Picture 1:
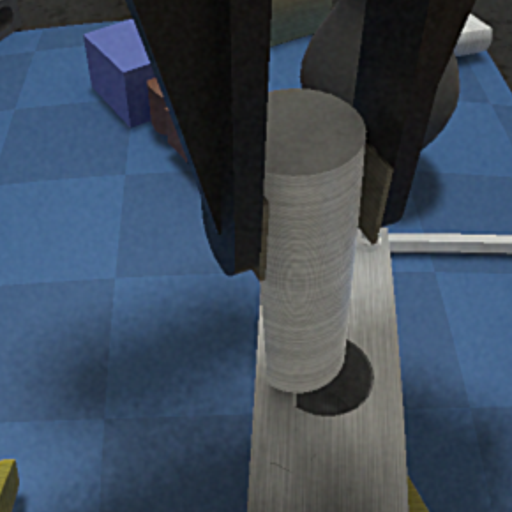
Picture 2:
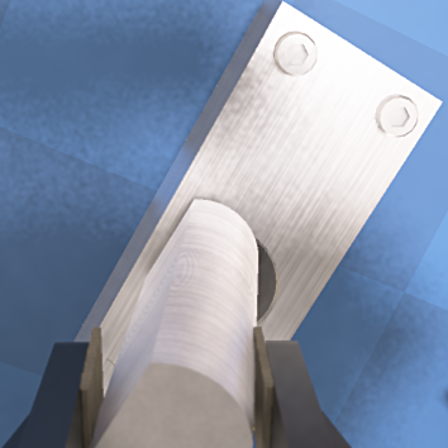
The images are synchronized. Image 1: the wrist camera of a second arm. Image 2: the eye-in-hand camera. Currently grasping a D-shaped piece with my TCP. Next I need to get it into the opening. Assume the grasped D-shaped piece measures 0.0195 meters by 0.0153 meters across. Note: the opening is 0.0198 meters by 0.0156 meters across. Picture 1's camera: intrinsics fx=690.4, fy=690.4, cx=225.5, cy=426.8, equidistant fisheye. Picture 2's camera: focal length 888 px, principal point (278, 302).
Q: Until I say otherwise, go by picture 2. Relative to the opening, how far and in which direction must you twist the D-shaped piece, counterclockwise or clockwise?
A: Twist it 2° counterclockwise.
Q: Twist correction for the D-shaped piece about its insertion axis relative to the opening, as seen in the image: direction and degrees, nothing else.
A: counterclockwise 2°
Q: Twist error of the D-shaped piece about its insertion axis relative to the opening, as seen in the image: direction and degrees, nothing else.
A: clockwise 2°
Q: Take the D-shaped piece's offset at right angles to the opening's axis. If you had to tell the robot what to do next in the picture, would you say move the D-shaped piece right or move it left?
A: I'd say move it right.
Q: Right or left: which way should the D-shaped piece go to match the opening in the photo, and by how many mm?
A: Right, 3 mm
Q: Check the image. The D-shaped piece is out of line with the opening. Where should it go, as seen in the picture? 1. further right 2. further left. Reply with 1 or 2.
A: 1
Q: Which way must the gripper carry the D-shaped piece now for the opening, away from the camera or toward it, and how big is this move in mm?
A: Away from the camera, 6 mm.
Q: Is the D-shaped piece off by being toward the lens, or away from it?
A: Toward the lens, 6 mm.
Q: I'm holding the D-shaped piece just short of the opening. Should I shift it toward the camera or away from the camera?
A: I should shift it away from the camera.
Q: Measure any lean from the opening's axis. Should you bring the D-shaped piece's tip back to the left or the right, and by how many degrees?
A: The left, 6°
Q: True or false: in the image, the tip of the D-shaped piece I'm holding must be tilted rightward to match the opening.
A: False
